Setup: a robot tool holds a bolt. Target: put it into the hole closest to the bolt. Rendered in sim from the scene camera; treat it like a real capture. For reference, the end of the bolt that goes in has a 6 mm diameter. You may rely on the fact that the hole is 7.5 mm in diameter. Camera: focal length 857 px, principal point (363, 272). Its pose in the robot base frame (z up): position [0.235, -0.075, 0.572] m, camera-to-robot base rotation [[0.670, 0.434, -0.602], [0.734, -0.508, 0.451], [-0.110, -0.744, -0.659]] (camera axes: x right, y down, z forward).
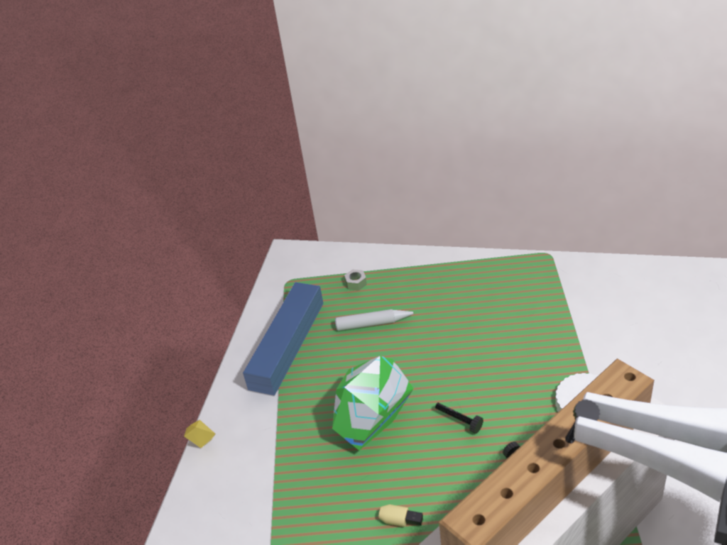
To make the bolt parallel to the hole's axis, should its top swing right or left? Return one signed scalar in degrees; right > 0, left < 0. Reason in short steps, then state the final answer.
Tip at (569, 439)
30 mm back along its center line: (582, 418)
If it were straight, that would be at (572, 407)
The difference has a component of 11.0 px right
At about 1.8 px/mm, that's 11.0 / 1.8 = 6.1 mm
Its top leans asin(6.1 / 30) = 12° that way, so its tip points left
Final answer: -12

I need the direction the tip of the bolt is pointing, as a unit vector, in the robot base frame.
[-0.29, 0.06, -0.95]

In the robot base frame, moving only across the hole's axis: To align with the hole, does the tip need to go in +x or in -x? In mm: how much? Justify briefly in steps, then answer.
Move right ≈ -6.0 mm, along [0.82, 0.57, 0.00]
Move away from the camera ≈ 1.2 mm, along [-0.57, 0.82, 0.00]
x: -6.0 × 0.82 + 1.2 × -0.57 = -5.6 mm
Final answer: 5.6 mm -x

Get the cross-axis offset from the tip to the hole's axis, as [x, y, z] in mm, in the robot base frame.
[-5.7, -2.4, 0.0]

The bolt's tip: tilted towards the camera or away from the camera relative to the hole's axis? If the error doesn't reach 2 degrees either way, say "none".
away

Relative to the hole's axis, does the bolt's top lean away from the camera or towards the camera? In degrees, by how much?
13 degrees towards

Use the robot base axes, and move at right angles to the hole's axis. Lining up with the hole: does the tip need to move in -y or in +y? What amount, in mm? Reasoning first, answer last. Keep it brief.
Move right ≈ -6.0 mm, along [0.82, 0.57, 0.00]
Move away from the camera ≈ 1.2 mm, along [-0.57, 0.82, 0.00]
y: -6.0 × 0.57 + 1.2 × 0.82 = -2.4 mm
Final answer: 2.4 mm -y

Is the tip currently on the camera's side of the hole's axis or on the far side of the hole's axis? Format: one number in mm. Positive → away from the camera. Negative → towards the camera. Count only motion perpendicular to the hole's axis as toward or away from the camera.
-1.2

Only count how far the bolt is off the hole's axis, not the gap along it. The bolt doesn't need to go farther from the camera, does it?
Yes, it does.

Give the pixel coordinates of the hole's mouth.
(559, 443)

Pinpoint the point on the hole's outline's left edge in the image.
(552, 443)

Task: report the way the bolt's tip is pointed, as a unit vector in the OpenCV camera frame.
[-0.04, 0.55, 0.83]

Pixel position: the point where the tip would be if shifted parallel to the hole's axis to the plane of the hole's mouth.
(569, 446)

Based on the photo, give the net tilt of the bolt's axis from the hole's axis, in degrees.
17
